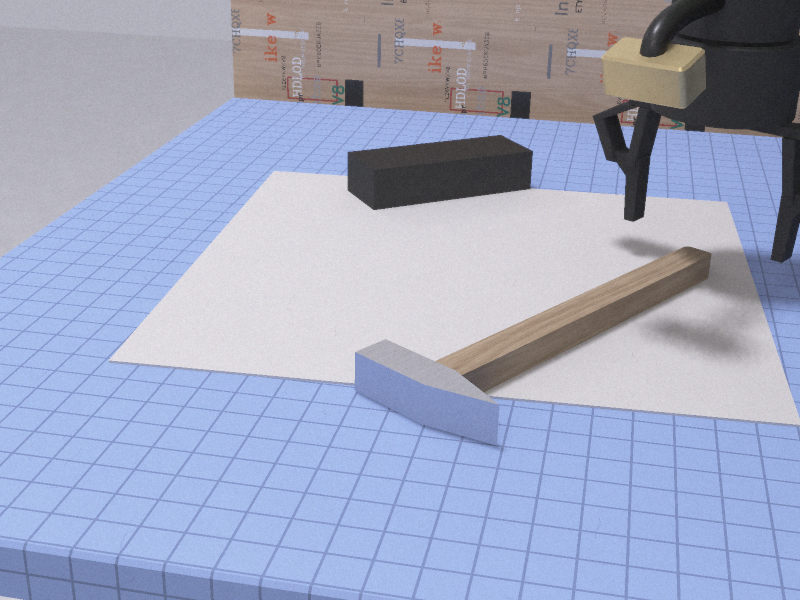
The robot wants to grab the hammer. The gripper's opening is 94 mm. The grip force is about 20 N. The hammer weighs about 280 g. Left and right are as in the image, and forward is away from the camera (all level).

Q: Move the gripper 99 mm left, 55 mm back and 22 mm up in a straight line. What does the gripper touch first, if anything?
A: Nothing
